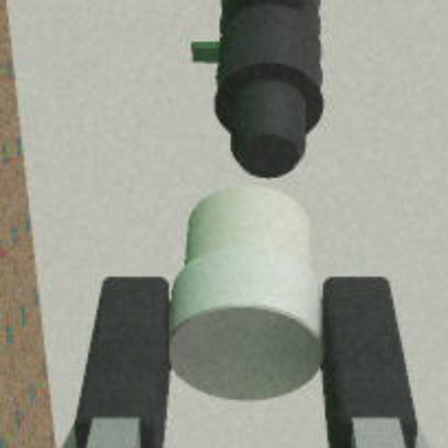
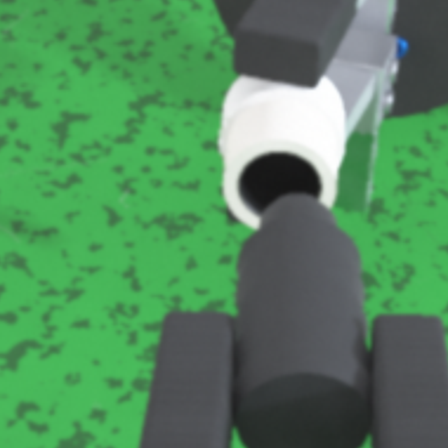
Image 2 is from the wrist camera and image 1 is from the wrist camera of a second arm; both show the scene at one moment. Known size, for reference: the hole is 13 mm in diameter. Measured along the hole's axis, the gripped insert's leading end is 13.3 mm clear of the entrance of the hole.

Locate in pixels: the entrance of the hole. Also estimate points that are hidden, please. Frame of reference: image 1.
[248, 229]

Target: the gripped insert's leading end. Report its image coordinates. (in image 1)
[267, 156]

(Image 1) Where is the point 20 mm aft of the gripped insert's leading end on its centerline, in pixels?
[269, 75]

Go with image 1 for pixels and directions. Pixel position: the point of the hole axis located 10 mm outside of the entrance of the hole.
[250, 183]

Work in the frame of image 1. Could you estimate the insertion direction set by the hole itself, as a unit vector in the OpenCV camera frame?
[-0.02, 0.71, -0.70]

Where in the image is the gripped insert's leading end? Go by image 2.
[297, 220]

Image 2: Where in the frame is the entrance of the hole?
[279, 187]

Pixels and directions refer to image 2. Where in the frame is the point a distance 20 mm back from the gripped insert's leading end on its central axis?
[300, 301]

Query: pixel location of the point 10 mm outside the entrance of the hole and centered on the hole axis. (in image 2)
[278, 222]

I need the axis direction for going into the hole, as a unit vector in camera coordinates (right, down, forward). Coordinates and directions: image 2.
[0.01, -0.57, 0.82]

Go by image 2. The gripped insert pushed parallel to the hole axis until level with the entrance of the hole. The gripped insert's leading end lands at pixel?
[298, 174]

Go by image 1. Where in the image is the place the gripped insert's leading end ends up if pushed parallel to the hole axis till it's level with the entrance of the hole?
[267, 216]

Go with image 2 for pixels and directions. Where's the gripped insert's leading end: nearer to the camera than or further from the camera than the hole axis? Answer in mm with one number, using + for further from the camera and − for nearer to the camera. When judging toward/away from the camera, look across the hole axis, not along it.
-3

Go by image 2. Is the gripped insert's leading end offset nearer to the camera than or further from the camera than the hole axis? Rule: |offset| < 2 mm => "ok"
Nearer

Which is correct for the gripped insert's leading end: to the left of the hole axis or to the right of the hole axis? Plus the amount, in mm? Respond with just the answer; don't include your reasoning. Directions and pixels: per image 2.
3 mm right

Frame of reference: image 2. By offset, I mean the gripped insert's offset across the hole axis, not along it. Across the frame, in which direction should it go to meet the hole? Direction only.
left

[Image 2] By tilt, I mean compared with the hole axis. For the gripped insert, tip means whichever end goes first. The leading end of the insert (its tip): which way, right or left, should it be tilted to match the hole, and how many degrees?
Right, 1.6°

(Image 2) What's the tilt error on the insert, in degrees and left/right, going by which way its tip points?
1.6° left

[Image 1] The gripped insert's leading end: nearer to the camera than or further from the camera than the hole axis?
Nearer
